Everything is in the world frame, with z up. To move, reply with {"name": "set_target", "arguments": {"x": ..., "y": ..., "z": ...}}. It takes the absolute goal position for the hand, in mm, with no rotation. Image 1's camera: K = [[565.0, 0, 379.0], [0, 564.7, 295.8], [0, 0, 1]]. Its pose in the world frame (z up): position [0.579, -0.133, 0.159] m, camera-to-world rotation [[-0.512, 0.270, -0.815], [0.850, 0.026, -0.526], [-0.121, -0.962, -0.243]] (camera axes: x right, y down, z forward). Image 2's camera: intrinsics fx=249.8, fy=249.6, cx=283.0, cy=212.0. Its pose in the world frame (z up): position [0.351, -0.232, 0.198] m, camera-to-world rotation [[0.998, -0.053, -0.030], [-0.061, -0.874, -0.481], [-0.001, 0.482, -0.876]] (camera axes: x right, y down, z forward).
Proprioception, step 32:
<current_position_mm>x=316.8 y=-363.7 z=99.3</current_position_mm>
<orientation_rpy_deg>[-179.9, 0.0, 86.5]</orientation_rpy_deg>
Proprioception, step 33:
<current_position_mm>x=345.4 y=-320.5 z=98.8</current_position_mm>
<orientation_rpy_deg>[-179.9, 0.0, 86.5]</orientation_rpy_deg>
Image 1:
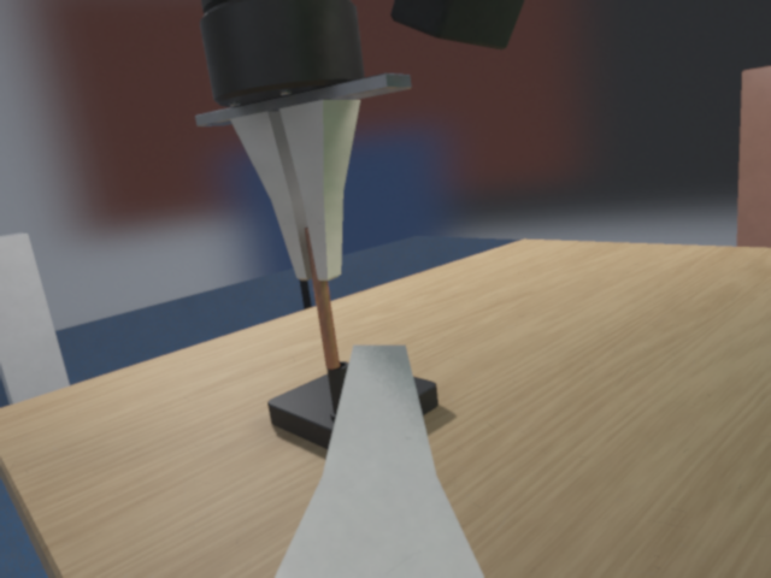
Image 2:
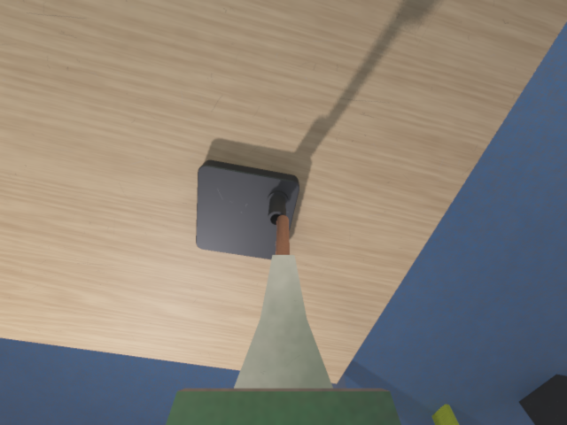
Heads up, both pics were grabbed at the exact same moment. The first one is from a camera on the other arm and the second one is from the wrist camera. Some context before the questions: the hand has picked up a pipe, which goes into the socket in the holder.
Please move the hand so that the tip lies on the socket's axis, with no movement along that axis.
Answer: {"name": "set_target", "arguments": {"x": 341.1, "y": -320.5, "z": 98.8}}
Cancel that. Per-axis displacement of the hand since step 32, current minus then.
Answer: x=28.6 y=43.2 z=-0.5
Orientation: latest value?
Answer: [-179.9, 0.0, 86.5]
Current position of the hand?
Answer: x=345.4 y=-320.5 z=98.8
